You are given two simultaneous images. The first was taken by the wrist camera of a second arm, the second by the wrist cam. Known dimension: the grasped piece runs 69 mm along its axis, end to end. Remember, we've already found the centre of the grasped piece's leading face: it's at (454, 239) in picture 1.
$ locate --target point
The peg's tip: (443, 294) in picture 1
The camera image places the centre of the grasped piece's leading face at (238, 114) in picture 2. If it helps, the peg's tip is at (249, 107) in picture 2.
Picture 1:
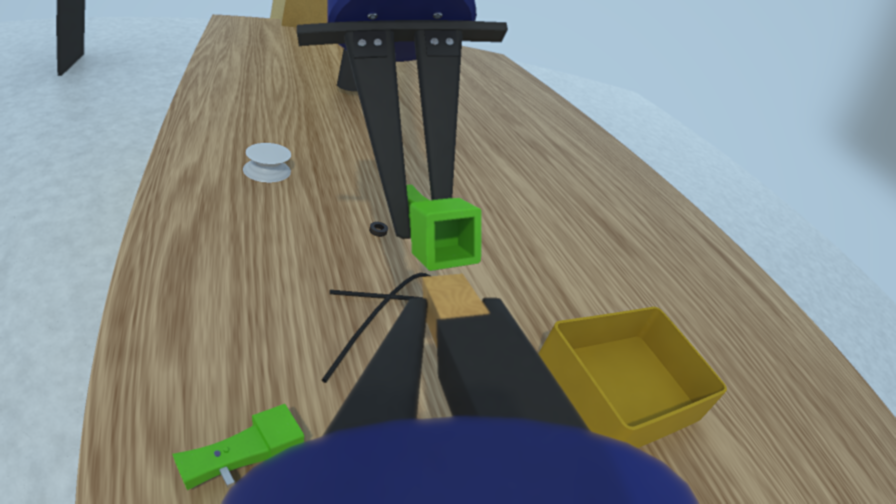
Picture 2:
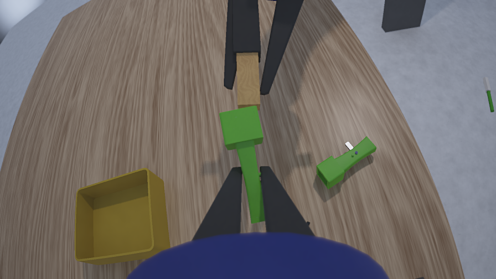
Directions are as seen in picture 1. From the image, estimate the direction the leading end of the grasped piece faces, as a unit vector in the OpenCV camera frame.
[0.37, 0.30, -0.88]

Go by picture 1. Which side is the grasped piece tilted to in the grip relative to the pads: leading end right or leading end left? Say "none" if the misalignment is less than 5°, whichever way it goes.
right

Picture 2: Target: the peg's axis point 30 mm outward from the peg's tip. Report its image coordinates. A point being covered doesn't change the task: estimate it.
(250, 149)

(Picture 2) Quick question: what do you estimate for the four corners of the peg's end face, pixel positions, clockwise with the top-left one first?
(237, 104), (260, 104), (259, 110), (238, 111)

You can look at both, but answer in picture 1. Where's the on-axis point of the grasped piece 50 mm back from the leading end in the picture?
(415, 210)

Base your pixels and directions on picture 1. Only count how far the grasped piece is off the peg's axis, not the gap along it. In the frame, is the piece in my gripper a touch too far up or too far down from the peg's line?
up

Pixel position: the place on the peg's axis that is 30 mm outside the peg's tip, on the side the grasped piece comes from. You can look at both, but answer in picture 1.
(429, 267)

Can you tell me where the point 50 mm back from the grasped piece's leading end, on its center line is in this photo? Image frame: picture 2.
(254, 190)

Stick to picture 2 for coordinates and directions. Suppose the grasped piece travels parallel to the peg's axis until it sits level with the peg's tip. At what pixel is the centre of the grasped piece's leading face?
(238, 99)

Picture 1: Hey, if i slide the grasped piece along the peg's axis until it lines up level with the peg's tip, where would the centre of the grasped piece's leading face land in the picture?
(460, 247)

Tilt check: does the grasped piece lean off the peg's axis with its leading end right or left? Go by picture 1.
right
